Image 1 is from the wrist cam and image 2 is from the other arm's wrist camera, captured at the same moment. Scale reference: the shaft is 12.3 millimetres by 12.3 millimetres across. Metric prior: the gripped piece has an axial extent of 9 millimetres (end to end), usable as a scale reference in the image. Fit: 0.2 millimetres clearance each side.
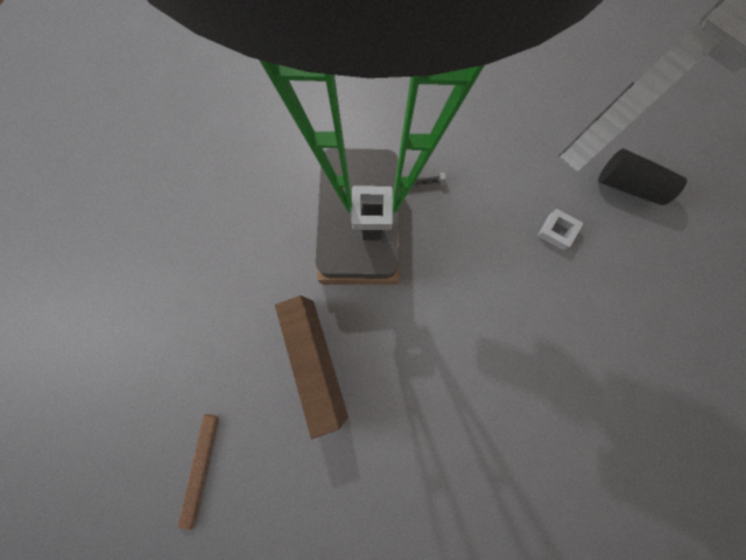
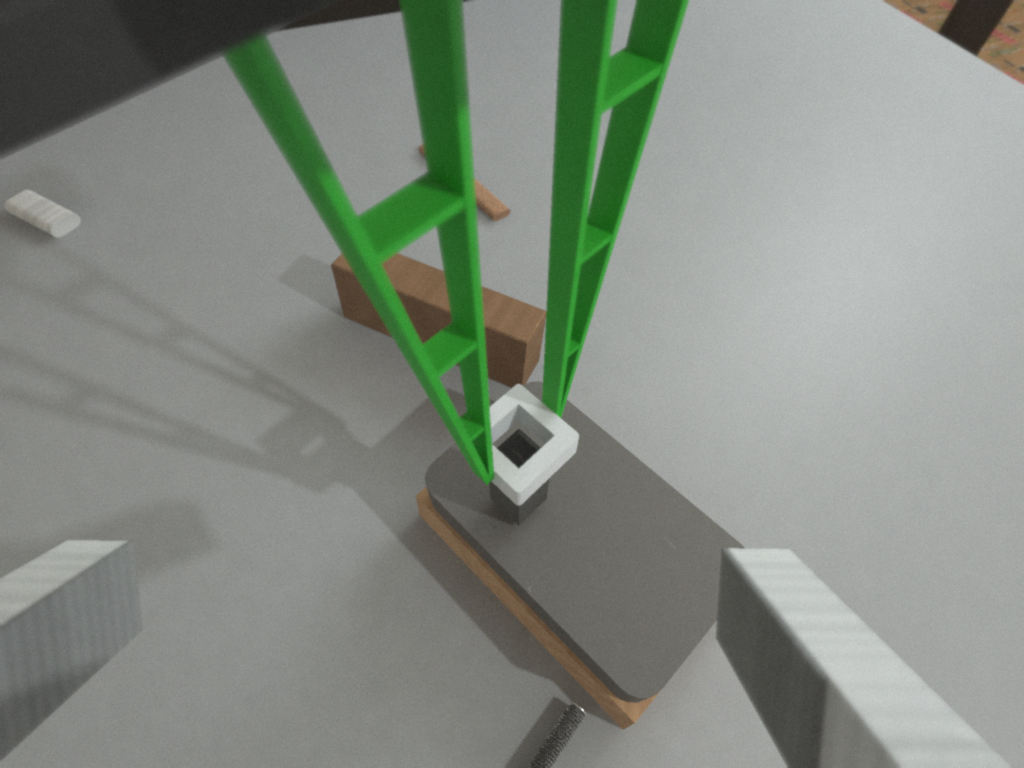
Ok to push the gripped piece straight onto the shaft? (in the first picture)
Yes. It's lined up and straight, so slide it straight on.

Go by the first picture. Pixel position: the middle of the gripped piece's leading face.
(372, 211)

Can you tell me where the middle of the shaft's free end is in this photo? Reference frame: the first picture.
(372, 212)

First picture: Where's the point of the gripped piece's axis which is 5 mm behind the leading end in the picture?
(372, 208)

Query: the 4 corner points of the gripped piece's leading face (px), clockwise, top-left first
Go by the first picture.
(353, 193), (391, 194), (391, 230), (352, 229)

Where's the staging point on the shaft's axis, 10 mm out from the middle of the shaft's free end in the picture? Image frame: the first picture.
(372, 205)

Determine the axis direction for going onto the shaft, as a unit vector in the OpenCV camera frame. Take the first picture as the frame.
[-0.02, 0.21, 0.98]

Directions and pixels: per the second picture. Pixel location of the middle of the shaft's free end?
(519, 454)

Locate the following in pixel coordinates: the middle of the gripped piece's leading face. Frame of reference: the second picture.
(518, 451)

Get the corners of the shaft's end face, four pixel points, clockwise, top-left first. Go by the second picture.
(496, 454), (519, 434), (541, 454), (519, 474)

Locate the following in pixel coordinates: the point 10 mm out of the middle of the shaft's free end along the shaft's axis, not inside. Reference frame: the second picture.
(519, 437)

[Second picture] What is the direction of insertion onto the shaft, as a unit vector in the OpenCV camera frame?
[0.01, 0.52, 0.85]

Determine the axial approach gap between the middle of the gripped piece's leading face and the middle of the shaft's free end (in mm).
1.6 mm

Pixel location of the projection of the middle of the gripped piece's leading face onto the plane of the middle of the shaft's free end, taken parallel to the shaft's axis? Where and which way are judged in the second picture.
(518, 453)

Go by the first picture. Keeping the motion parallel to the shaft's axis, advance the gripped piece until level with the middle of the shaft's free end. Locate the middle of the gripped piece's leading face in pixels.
(372, 212)
